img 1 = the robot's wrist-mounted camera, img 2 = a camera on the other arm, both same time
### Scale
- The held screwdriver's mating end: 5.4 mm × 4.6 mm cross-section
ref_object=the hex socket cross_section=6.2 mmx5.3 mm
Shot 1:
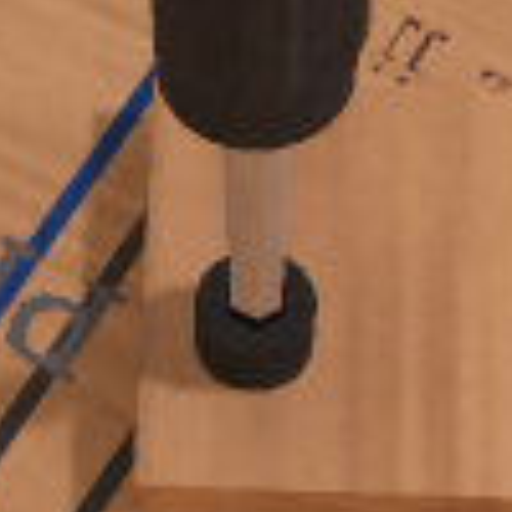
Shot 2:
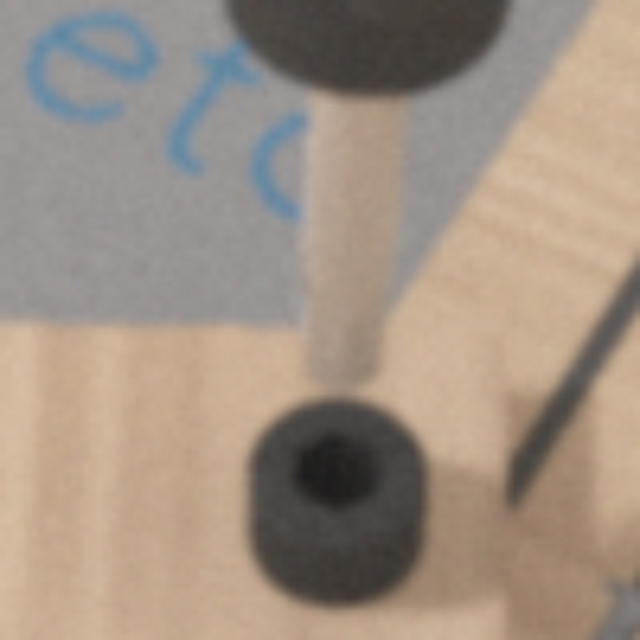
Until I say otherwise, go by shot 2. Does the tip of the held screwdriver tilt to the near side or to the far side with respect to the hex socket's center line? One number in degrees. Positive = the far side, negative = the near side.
-0.6
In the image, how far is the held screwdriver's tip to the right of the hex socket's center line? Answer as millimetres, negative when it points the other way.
0
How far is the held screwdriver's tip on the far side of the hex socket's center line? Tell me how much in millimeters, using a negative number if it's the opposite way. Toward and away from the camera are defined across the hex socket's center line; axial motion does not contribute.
+3
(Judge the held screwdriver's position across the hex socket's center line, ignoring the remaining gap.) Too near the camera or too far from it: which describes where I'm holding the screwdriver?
Too far from it.
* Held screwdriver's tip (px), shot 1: (256, 295)
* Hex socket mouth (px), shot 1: (256, 299)
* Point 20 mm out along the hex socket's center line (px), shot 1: (263, 176)
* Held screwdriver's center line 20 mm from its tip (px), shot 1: (256, 169)
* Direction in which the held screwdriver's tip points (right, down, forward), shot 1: [0.00, 0.37, 0.93]
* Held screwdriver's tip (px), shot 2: (341, 362)
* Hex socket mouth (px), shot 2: (337, 469)
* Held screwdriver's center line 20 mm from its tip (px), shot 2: (355, 153)
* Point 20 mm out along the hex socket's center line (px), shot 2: (341, 275)
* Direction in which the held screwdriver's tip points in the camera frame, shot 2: [-0.02, 0.48, 0.88]
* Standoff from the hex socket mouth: 6 mm
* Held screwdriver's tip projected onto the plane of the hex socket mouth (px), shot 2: (340, 422)
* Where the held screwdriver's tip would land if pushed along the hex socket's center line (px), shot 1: (254, 332)
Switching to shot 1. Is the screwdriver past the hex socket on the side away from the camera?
No
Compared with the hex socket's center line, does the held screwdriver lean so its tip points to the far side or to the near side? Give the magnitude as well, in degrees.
0.7° to the far side
